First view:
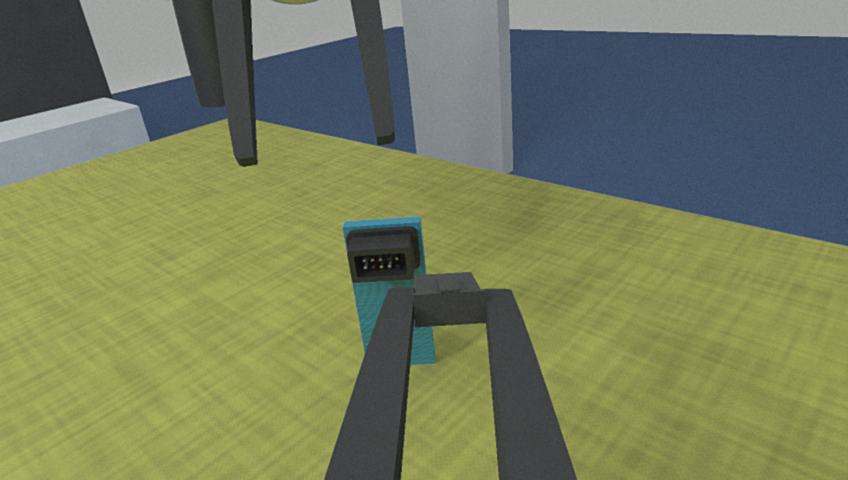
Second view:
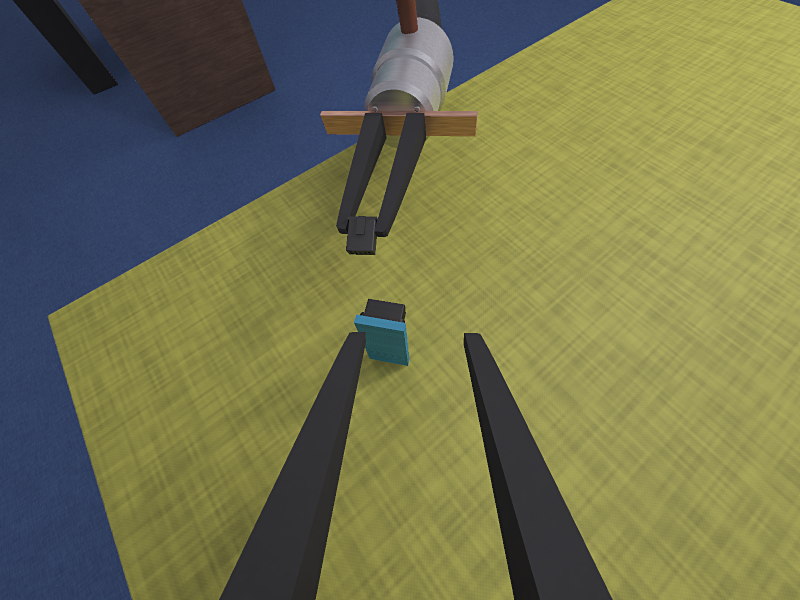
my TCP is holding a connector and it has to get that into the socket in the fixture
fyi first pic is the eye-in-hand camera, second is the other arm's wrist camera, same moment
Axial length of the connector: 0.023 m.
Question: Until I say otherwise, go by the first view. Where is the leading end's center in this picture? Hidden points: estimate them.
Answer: (443, 286)

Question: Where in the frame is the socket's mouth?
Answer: (380, 265)

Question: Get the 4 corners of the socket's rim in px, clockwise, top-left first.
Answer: (353, 256), (404, 252), (407, 274), (357, 277)

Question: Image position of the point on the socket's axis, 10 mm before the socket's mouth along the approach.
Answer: (377, 280)

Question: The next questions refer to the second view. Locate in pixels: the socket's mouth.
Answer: (387, 306)

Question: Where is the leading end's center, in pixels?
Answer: (360, 252)

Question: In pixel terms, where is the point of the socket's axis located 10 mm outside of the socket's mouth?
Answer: (390, 292)

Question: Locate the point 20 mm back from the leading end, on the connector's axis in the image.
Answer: (363, 224)

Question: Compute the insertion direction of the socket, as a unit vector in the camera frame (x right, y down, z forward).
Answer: [-0.21, 0.87, -0.45]

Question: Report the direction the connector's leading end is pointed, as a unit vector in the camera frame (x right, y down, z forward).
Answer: [-0.07, 0.98, -0.18]

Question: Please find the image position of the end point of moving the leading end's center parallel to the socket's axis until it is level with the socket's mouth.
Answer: (347, 293)

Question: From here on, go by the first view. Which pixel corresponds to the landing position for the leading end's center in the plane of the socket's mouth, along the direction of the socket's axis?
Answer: (444, 239)

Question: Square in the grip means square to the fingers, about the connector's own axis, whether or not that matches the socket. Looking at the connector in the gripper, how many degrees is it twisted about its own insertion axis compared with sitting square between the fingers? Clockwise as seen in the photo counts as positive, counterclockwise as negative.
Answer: -3°

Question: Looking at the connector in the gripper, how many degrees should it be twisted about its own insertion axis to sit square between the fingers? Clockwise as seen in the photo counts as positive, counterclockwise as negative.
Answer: 3°

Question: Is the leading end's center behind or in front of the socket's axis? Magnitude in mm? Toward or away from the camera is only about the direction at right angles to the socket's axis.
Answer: In front, 13.6 mm

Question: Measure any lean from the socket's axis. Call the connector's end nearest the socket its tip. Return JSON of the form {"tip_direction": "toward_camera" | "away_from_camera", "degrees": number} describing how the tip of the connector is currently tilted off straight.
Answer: {"tip_direction": "away_from_camera", "degrees": 18}

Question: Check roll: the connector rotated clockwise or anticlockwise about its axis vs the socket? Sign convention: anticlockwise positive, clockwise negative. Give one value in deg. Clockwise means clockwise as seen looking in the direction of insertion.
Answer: -3

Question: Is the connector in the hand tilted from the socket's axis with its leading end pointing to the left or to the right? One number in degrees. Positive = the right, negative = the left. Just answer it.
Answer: -3

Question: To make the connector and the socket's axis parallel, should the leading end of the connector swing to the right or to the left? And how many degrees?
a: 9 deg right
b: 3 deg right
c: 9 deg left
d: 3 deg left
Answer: b

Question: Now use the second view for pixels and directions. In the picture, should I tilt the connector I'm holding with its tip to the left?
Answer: Yes
